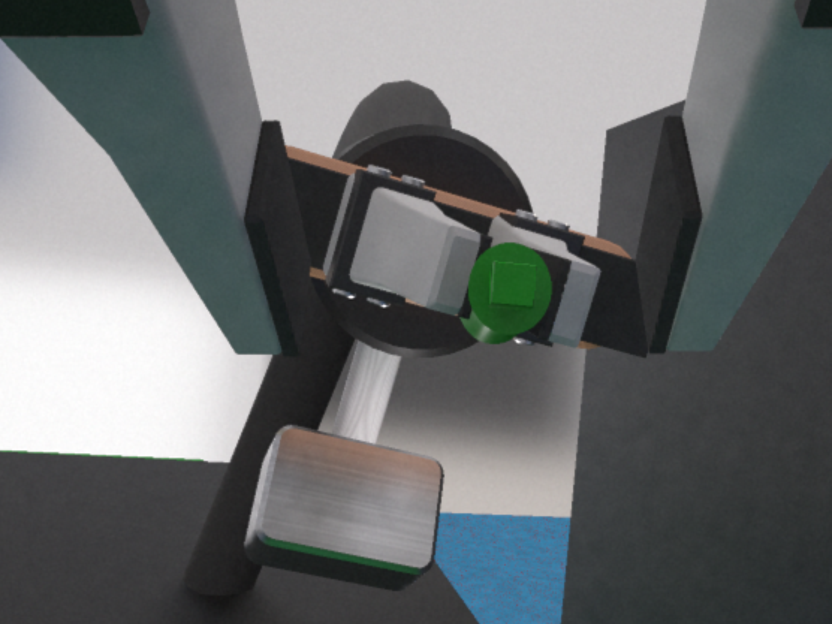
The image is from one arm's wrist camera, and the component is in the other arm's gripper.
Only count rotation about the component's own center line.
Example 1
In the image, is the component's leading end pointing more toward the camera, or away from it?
Toward

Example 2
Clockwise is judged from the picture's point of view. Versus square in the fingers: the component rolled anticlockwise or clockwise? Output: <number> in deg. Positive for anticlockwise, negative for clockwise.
9

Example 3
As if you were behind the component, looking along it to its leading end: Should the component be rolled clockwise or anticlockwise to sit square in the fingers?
Anticlockwise
